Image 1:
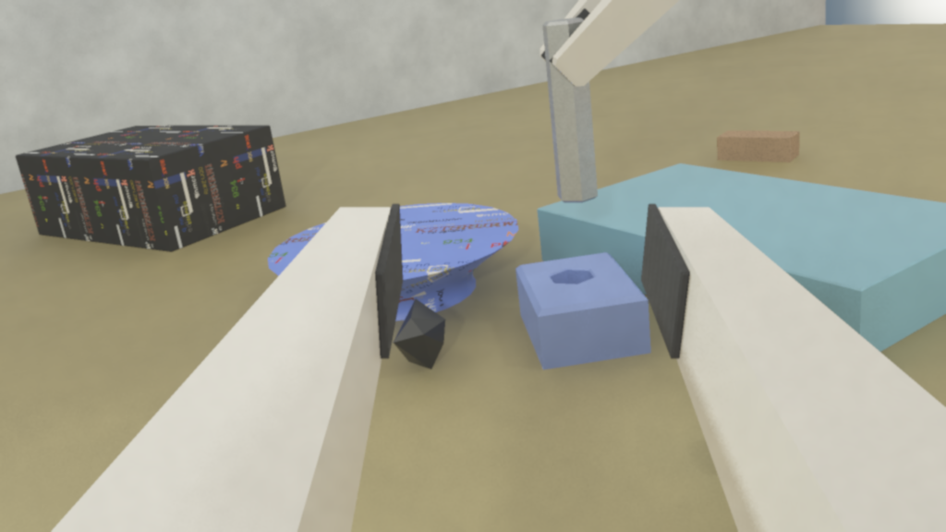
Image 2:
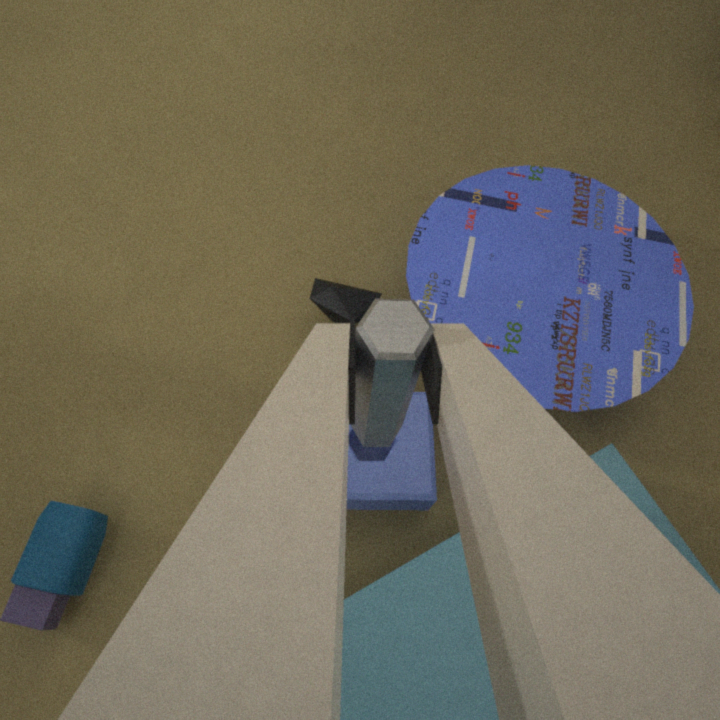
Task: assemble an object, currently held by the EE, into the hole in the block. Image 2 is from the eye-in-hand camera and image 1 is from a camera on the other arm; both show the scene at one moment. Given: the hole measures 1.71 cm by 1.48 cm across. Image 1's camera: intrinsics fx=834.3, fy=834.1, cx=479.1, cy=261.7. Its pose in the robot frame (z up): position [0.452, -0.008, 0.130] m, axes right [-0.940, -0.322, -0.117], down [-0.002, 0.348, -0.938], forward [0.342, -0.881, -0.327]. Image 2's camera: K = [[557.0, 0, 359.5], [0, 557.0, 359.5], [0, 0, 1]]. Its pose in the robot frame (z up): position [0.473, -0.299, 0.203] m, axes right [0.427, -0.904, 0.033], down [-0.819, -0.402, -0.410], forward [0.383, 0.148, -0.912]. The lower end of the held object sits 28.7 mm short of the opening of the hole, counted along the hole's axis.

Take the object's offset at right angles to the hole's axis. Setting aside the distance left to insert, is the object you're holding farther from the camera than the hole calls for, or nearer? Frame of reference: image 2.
Nearer

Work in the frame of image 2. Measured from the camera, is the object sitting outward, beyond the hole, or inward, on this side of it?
Inward
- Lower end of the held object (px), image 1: (577, 198)
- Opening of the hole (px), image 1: (571, 275)
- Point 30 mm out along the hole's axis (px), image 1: (564, 196)
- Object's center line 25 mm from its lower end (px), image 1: (572, 128)
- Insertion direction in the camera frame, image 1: [0.12, 0.94, 0.33]
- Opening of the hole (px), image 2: (371, 438)
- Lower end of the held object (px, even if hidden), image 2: (376, 426)
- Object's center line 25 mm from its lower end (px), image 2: (382, 395)
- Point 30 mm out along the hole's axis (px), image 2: (376, 409)
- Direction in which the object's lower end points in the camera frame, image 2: [-0.03, 0.41, 0.91]
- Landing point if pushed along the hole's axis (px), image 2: (371, 452)
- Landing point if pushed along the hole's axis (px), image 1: (584, 274)
